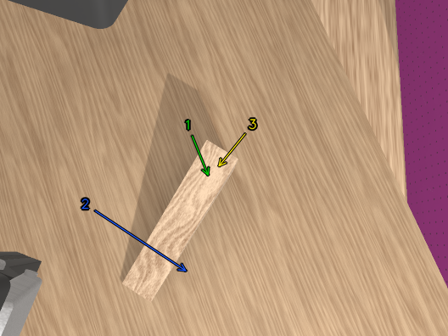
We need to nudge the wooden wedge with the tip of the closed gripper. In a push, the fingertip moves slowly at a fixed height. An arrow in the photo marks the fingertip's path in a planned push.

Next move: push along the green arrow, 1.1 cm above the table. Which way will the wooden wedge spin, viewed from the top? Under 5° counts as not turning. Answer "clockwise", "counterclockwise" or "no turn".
clockwise
